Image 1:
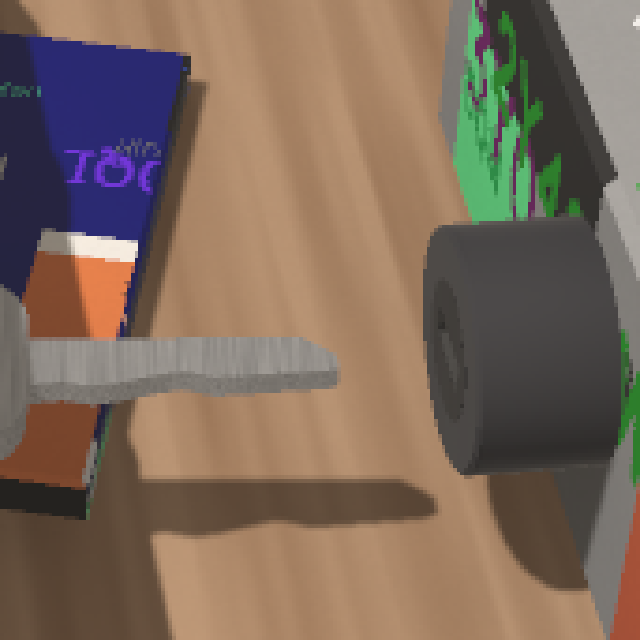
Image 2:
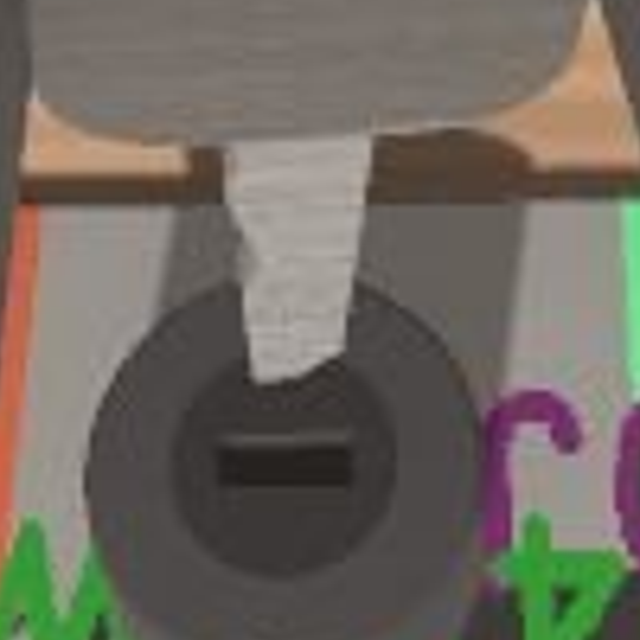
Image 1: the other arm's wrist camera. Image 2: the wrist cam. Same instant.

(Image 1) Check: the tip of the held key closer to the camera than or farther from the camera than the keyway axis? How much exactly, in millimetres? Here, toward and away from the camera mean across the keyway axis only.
farther, 1.0 mm

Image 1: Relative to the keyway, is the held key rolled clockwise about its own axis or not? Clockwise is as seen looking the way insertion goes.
no

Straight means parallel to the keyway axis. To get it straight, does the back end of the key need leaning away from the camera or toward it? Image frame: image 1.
Toward the camera

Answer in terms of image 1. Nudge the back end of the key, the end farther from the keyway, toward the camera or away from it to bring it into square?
Toward the camera
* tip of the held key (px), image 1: [337, 370]
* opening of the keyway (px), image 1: [448, 349]
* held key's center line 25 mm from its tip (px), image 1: [57, 372]
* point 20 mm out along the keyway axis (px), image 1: [228, 366]
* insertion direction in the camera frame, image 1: [0.99, -0.05, 0.12]
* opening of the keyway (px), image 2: [284, 460]
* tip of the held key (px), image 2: [273, 359]
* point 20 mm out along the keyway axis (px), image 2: [262, 308]
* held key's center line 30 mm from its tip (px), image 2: [301, 81]
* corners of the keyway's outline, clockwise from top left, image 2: [218, 434], [352, 433], [351, 486], [215, 487]
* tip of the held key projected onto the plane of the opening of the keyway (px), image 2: [283, 432]
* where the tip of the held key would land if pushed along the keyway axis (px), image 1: [447, 362]
